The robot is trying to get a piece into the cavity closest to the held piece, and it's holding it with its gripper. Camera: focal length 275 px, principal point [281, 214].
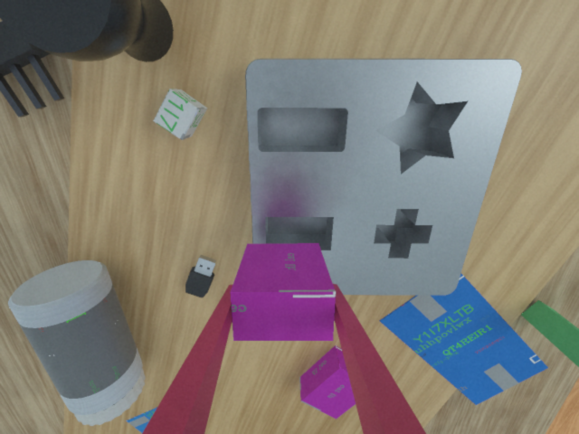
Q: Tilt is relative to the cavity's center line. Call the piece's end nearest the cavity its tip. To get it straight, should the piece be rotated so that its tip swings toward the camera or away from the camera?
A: Toward the camera

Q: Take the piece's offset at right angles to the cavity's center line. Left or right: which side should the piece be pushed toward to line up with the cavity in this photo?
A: right

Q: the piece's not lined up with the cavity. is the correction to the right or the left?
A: to the right

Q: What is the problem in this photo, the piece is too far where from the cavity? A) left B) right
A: A

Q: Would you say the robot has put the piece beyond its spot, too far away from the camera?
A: Yes
